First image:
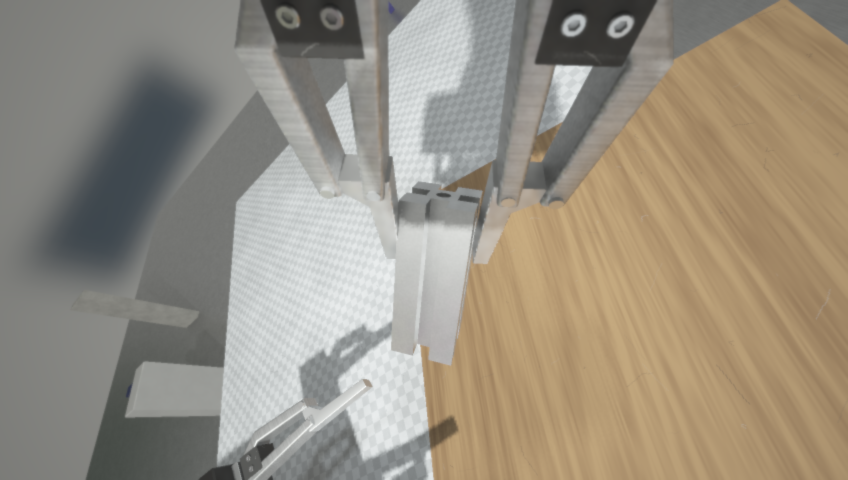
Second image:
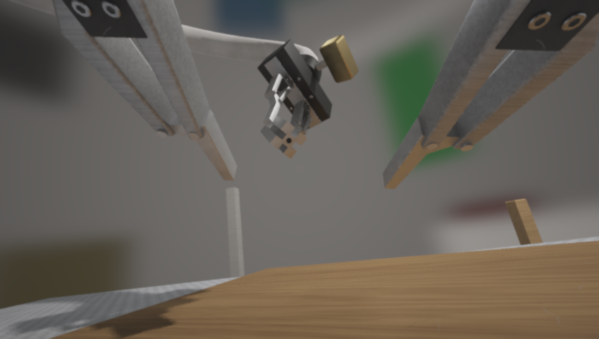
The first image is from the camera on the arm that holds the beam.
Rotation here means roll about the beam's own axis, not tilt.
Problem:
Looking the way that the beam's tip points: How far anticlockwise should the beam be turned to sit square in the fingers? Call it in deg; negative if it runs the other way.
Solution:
11

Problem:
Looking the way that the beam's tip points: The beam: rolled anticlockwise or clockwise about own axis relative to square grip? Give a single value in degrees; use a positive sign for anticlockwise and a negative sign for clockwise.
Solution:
-11

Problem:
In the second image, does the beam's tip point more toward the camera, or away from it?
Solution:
Toward
